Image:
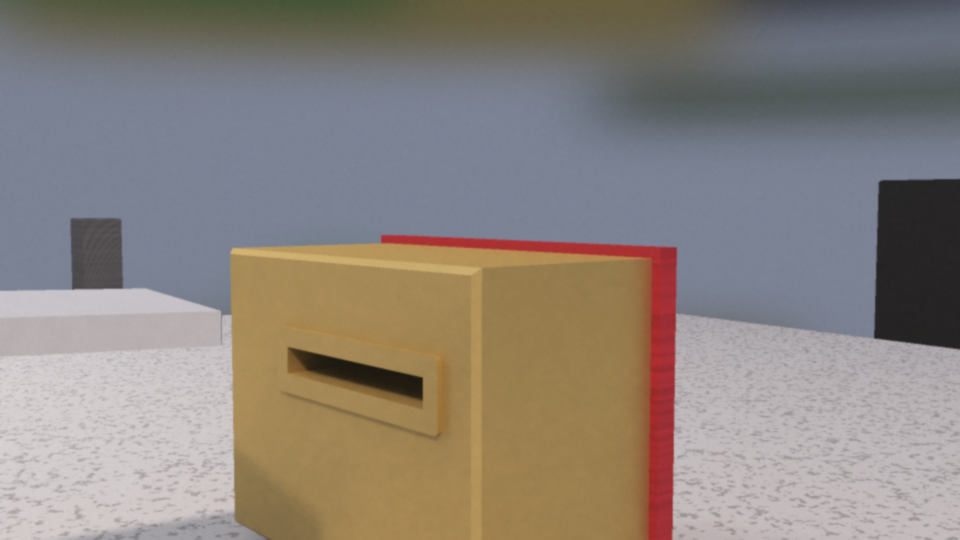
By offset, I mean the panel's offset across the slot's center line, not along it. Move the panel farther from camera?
Yes

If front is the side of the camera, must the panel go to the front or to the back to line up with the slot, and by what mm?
To the back, 8.9 mm.

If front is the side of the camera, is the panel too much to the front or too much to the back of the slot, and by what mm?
Too much to the front, 8.9 mm.

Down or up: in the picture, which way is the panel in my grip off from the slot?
up

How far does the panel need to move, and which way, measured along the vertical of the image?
17.2 mm toward the bottom

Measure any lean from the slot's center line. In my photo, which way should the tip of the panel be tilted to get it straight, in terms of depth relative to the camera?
Away from the camera

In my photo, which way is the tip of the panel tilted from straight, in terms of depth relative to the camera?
Toward the camera

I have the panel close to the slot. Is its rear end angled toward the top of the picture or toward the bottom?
Top

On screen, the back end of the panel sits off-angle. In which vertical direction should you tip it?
Down

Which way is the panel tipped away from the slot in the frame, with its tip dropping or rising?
dropping
